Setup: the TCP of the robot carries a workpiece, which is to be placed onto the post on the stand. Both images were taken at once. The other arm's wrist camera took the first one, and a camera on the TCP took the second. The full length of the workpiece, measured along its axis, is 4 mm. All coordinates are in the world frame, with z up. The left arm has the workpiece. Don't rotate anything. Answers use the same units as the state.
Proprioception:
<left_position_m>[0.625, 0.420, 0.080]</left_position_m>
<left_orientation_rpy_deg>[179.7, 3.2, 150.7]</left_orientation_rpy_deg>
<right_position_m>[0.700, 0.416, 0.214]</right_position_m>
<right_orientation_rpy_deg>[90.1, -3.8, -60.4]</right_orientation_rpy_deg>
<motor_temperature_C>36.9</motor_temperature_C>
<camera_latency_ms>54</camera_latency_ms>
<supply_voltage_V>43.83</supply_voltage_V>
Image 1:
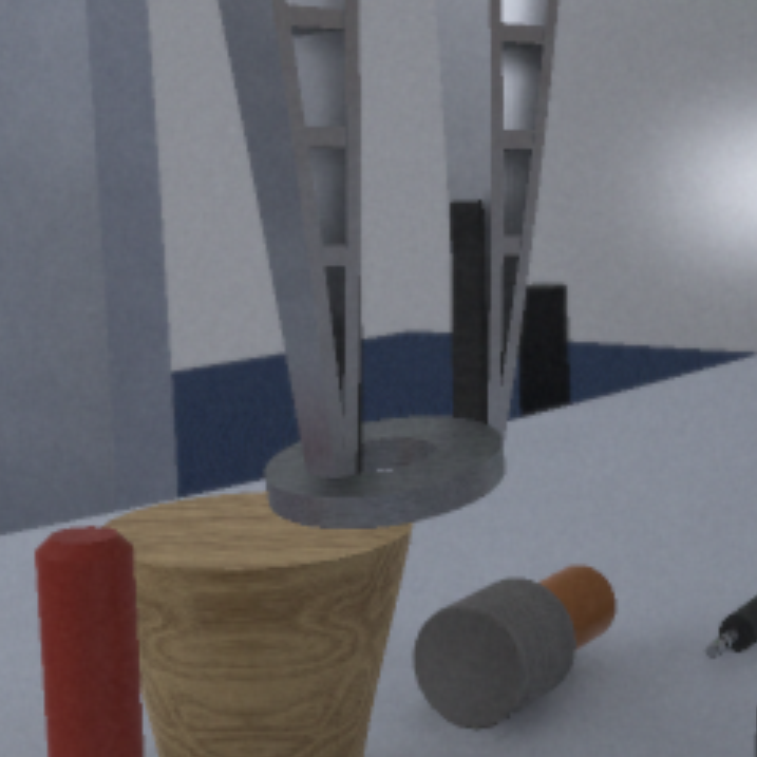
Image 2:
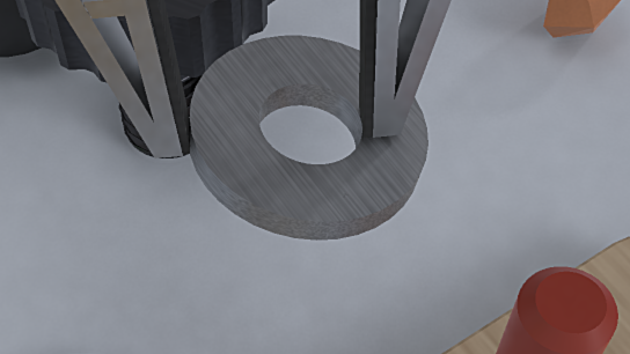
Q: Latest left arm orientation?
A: [179.7, 3.2, 150.7]
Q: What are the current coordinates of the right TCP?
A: [0.700, 0.416, 0.214]
